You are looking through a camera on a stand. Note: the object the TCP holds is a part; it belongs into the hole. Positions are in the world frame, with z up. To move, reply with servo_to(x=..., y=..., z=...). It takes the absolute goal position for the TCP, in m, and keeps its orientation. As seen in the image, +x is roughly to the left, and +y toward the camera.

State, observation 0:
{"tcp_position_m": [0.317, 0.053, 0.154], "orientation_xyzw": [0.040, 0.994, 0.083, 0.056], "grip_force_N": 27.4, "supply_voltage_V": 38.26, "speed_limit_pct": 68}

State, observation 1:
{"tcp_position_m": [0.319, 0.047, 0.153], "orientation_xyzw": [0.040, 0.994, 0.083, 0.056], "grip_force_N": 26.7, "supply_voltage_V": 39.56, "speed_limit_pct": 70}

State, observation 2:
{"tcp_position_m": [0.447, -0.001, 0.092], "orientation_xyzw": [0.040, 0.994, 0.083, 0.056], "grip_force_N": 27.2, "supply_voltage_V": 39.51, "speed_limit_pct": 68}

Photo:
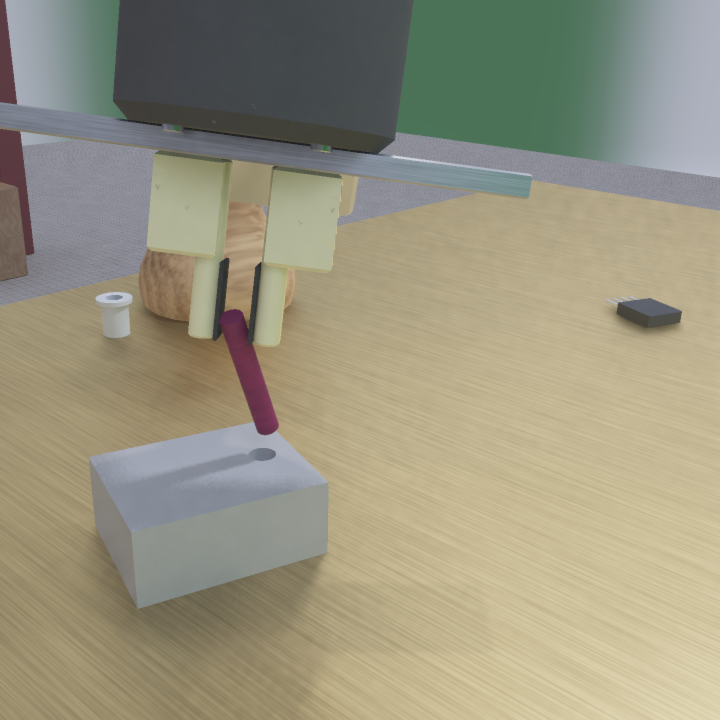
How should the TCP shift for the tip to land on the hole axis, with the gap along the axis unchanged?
servo_to(x=0.449, y=-0.001, z=0.092)
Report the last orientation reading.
[0.040, 0.994, 0.083, 0.056]
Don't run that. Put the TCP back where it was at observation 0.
servo_to(x=0.317, y=0.053, z=0.154)
